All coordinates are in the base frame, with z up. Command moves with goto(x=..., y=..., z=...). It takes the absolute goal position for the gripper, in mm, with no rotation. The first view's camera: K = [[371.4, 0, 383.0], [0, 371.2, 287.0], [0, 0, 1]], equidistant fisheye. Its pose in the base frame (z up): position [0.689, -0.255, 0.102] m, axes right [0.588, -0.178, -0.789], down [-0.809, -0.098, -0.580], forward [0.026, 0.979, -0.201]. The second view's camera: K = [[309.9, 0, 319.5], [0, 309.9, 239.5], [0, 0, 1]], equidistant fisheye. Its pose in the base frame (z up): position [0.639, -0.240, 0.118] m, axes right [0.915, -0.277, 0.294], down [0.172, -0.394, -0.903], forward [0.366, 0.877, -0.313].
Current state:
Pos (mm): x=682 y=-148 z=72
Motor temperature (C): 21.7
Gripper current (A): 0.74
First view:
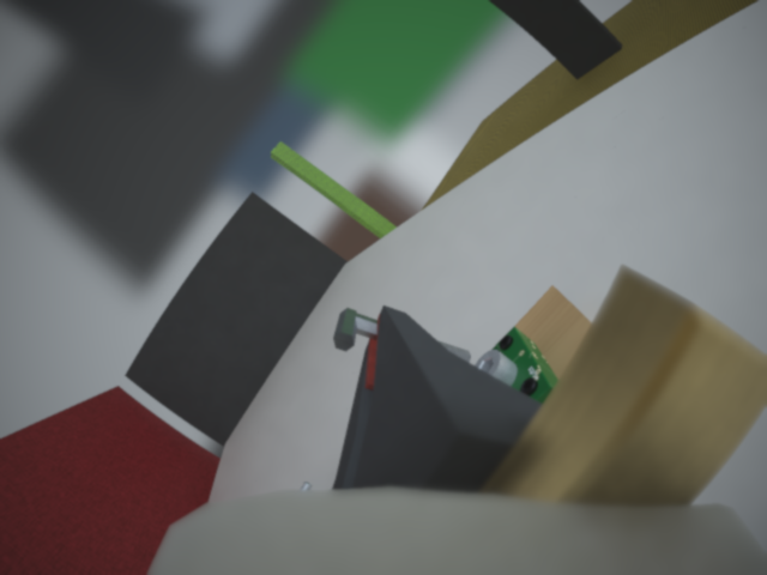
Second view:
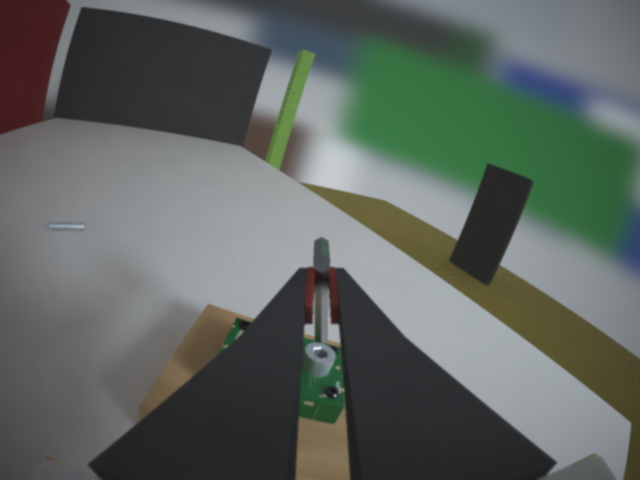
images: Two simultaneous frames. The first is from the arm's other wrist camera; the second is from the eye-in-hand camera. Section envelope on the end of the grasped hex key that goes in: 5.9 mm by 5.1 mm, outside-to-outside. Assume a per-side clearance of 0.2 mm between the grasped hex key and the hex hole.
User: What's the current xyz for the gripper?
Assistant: x=682 y=-148 z=72

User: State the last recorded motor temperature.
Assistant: 21.7 C

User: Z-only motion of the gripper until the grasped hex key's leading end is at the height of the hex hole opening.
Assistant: goto(x=682, y=-148, z=66)
